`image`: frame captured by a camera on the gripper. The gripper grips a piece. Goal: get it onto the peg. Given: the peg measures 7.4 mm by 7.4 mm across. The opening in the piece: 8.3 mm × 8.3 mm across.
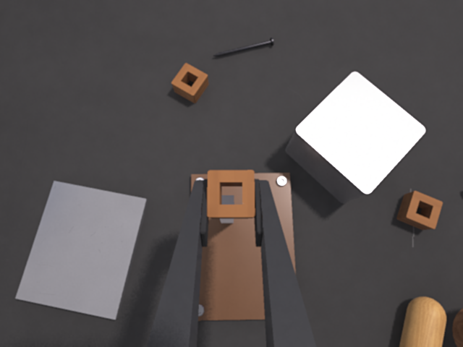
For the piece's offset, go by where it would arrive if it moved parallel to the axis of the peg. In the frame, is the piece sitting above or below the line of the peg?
Above
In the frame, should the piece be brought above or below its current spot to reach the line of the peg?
Below
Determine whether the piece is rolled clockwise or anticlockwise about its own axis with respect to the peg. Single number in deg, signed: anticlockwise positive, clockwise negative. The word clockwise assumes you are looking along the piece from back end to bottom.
-1
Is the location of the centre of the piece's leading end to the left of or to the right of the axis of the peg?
Right
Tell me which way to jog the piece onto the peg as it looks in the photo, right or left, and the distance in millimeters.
Left, 3 millimeters
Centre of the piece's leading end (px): [231, 196]
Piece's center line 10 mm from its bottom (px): [231, 193]
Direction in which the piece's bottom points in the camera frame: [0.03, 0.18, 0.98]
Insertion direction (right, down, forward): [0.00, 0.23, 0.97]
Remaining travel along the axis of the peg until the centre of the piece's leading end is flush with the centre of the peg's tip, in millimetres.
Unclear when looking along the axis: about 0 to 13 mm. A side view would help.
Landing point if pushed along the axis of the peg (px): [231, 200]
